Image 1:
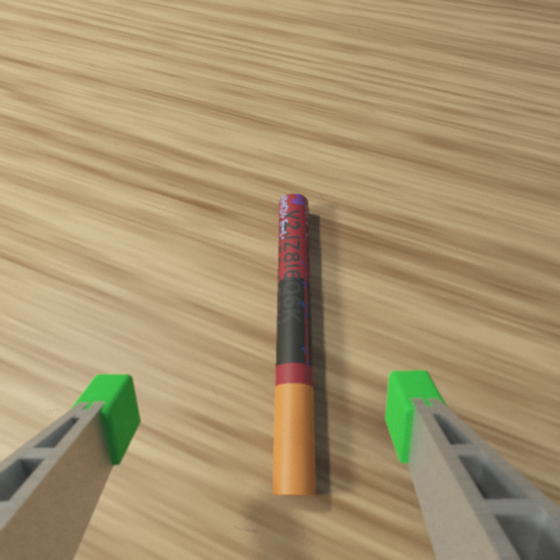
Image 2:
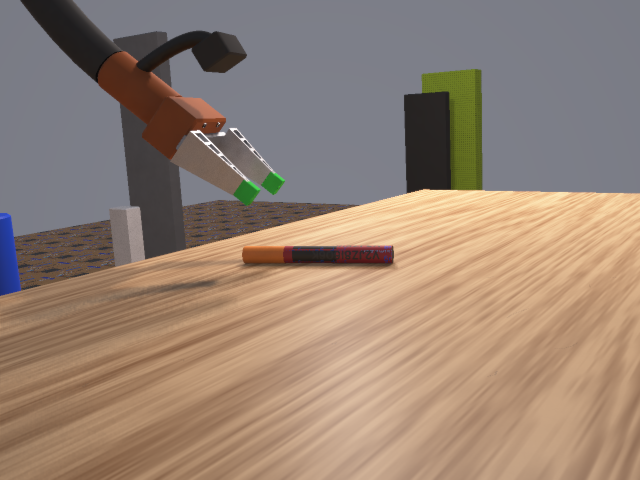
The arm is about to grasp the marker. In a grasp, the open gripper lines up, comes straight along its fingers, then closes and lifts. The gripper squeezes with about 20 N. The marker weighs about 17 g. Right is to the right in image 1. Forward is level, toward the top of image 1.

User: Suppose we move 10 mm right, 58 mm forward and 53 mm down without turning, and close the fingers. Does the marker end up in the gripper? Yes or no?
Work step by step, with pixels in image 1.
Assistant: Open fingertips: (217, 297) and (368, 295)
Their height above the table: 13 mm
Way in: clear.
The fingers overlap it by 14 mm from their tips.
Width at the pads: 15 mm
Once gripped, the pads press on it head-on.
Weight: about 17 g
Center of mass: (294, 323)
The pads can hold that.
Answer: Yes
